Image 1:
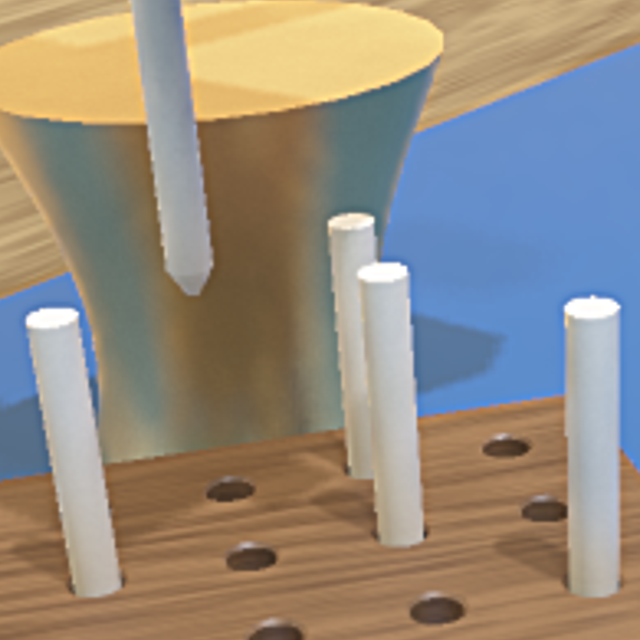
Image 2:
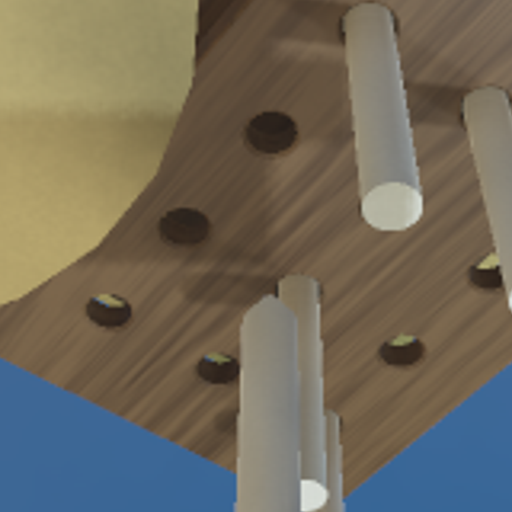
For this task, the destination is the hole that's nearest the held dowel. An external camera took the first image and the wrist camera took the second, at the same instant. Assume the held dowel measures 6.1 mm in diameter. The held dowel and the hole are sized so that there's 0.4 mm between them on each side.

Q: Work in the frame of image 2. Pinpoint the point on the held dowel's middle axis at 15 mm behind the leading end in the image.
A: [269, 398]
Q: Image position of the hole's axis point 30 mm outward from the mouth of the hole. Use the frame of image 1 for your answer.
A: [205, 290]
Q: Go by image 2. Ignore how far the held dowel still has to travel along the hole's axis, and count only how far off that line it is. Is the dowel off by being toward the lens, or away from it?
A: Away from the lens, 2.3 mm.
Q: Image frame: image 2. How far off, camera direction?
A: 2.3 mm too far from the camera.
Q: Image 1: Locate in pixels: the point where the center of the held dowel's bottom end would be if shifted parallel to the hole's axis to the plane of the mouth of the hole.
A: [218, 494]
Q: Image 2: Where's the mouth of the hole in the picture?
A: [271, 135]
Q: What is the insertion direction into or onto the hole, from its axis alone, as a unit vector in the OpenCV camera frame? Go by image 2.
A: [0.00, -0.58, 0.81]
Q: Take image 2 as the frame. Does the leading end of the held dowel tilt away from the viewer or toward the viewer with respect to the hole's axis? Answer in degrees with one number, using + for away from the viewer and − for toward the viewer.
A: 0
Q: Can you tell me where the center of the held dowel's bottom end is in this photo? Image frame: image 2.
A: [270, 300]
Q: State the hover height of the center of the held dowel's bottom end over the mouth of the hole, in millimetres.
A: 30.3 mm
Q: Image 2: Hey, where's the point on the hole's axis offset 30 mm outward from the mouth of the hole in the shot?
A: [270, 283]
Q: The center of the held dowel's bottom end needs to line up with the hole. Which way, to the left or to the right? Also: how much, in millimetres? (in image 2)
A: 0.0 mm
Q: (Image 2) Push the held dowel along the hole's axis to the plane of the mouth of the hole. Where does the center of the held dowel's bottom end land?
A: [271, 149]
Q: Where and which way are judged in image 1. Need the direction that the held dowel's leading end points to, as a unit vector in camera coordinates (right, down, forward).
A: [0.06, 0.87, 0.49]
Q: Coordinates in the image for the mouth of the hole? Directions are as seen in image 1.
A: [230, 488]
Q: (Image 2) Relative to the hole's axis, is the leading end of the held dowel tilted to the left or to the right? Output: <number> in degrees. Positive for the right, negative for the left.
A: 0
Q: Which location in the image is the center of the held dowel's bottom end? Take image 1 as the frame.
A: [193, 293]
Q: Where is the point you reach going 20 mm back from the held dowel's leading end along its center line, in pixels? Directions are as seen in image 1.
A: [174, 145]
